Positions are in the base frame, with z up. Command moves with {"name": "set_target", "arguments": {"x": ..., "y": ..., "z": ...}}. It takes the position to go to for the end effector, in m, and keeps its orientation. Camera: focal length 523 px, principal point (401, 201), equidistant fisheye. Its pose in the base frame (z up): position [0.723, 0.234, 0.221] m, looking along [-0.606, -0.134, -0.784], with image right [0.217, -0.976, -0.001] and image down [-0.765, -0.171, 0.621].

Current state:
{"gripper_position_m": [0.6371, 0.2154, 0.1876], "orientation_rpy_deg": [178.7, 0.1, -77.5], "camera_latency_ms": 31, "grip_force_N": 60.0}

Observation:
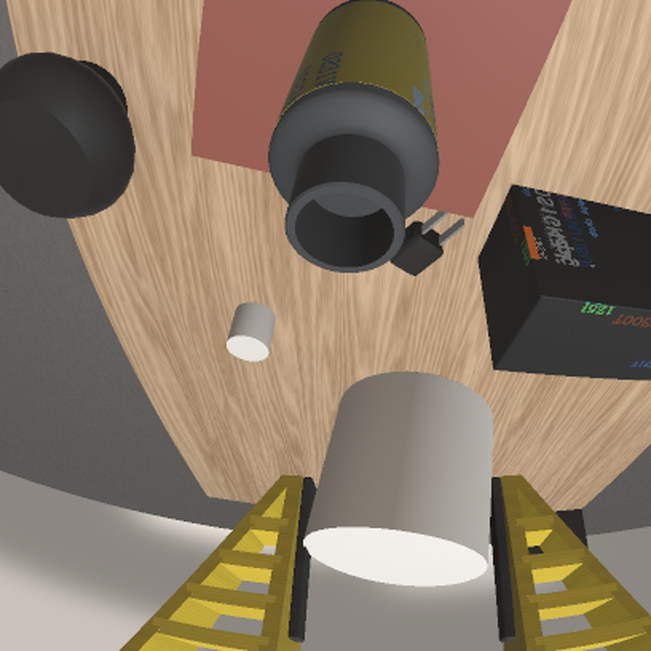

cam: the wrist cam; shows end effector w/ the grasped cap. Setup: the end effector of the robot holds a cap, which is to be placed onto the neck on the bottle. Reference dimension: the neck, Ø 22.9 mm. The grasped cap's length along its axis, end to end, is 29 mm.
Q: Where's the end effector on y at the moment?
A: 0.2154
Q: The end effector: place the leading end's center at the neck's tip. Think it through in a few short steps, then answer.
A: Now at [0.6371, 0.2154, 0.1876]
Move by [0.0196, 0.0181, -0.0260]
x: 0.6371 + 0.0196 = 0.6567
y: 0.2154 + 0.0181 = 0.2335
z: 0.1876 - 0.0260 = 0.1616
=> {"name": "set_target", "arguments": {"x": 0.6567, "y": 0.2335, "z": 0.1616}}
